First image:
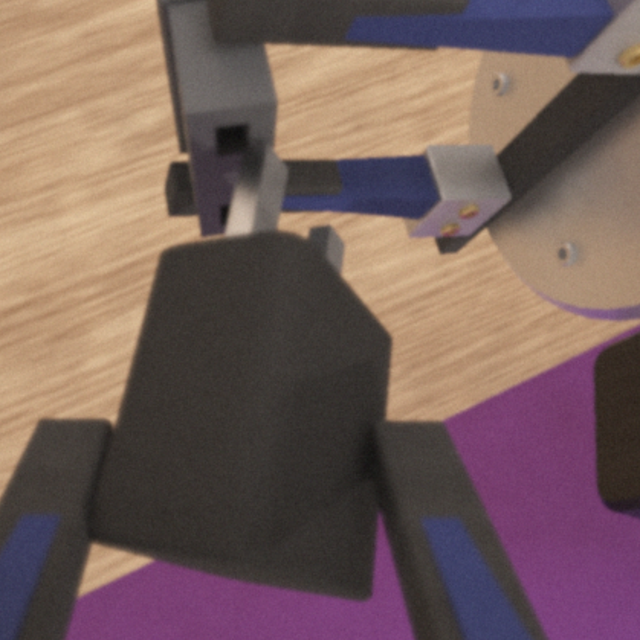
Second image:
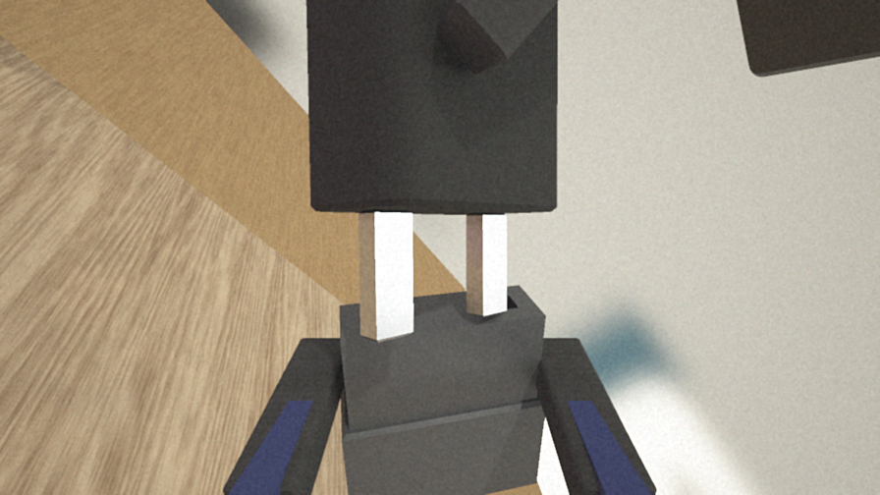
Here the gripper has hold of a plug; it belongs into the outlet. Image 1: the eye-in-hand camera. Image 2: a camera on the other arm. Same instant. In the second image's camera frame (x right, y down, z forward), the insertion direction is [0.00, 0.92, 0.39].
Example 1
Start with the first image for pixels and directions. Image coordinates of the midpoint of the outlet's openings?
(233, 180)

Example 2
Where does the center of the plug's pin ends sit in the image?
(299, 197)

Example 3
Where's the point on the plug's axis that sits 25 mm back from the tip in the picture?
(276, 341)

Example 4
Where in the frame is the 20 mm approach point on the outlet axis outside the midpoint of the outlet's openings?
(255, 297)

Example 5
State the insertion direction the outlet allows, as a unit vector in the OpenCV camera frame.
[-0.17, -0.91, 0.37]

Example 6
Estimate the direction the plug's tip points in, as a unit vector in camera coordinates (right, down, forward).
[0.17, -0.88, 0.44]

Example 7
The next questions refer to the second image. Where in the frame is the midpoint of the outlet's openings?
(440, 310)

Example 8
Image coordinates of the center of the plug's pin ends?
(442, 324)

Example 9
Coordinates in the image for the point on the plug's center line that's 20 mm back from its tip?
(441, 199)

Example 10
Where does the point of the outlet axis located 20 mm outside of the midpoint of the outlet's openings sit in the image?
(440, 207)

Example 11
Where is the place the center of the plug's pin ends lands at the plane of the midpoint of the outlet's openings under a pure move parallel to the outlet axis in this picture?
(442, 343)

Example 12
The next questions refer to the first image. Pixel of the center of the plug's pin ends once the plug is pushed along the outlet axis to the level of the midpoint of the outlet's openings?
(295, 178)

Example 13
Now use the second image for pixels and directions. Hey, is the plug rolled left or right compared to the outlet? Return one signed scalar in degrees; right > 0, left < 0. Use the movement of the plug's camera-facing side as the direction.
31

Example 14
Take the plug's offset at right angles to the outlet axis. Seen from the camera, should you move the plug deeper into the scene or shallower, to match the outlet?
Deeper

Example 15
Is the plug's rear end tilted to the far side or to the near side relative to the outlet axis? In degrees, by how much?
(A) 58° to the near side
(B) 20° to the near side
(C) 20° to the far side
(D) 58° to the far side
C

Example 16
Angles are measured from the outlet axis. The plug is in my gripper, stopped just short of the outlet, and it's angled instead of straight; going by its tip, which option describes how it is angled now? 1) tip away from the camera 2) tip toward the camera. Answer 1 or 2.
2

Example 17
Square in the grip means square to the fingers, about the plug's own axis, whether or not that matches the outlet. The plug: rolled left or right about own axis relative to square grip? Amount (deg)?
31° right

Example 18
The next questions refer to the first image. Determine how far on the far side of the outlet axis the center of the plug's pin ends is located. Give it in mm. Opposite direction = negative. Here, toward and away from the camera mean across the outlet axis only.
3

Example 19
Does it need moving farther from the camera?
No.

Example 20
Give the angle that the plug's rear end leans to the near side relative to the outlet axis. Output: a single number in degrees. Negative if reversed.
7

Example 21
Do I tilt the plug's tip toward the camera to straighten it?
Yes.
